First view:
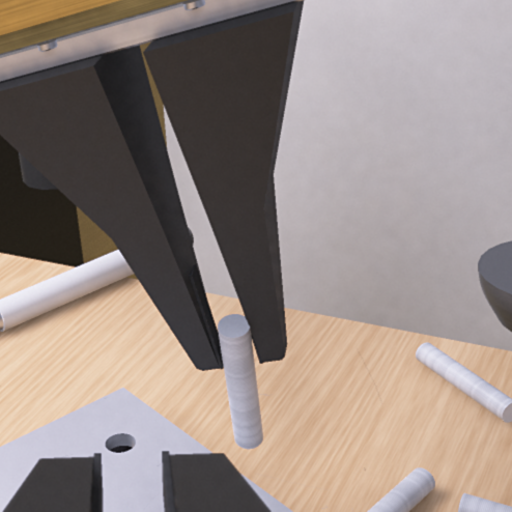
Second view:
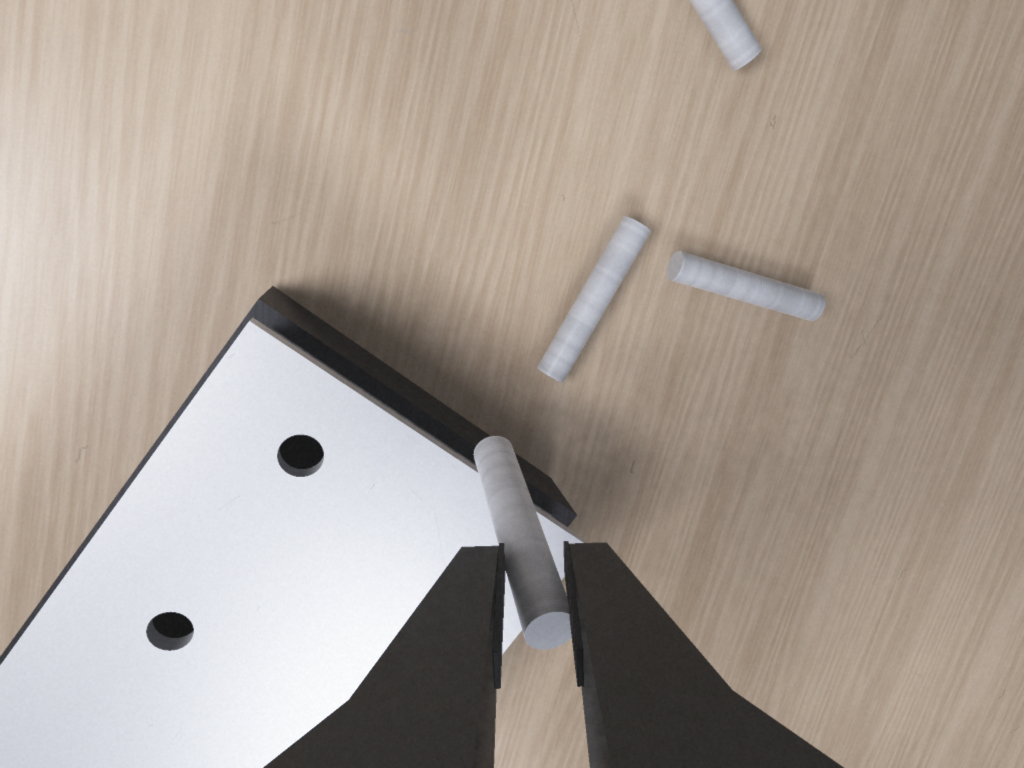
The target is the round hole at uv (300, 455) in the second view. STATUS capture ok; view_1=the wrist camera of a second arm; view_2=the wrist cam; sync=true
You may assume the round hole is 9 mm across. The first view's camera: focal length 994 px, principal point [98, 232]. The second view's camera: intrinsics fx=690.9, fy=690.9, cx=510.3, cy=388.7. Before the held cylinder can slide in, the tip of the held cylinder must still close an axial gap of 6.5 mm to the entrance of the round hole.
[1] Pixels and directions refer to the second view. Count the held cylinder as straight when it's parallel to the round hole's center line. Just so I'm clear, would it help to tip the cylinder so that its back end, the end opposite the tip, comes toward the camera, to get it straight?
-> Yes
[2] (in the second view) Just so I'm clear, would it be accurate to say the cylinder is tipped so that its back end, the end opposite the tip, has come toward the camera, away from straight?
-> No
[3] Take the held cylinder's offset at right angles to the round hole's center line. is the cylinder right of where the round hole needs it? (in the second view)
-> yes
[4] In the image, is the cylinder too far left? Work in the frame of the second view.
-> No
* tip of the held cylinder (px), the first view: [248, 437]
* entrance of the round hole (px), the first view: [120, 442]
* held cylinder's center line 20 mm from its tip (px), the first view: [242, 390]
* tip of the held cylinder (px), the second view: [493, 452]
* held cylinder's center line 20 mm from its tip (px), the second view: [514, 518]
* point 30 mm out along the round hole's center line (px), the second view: [285, 521]
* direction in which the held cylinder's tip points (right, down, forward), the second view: [-0.21, -0.51, 0.84]
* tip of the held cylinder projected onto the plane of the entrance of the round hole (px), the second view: [487, 441]
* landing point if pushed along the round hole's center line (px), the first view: [250, 456]
